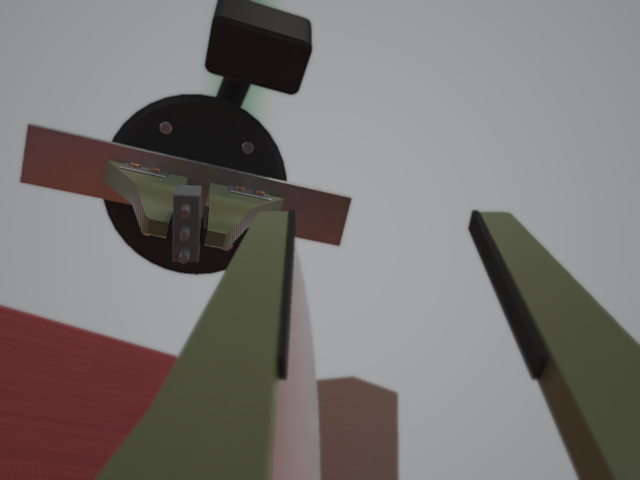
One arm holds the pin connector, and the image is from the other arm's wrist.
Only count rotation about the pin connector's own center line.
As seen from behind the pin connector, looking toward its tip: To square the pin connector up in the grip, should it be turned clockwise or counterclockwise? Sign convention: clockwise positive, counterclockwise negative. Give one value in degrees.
-10
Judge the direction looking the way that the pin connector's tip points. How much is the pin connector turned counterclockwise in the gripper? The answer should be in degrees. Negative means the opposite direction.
-10
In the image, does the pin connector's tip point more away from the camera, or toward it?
Toward
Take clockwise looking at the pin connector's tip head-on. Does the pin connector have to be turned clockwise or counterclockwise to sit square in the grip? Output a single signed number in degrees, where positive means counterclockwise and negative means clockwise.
-10
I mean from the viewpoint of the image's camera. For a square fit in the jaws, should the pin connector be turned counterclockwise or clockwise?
Clockwise
